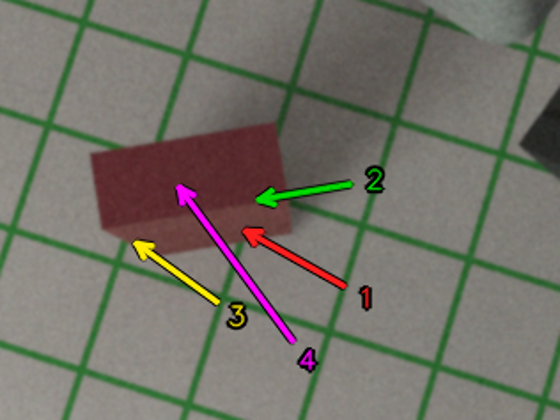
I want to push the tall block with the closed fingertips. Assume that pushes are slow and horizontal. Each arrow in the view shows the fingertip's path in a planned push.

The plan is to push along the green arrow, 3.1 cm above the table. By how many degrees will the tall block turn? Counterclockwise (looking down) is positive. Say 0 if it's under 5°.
0
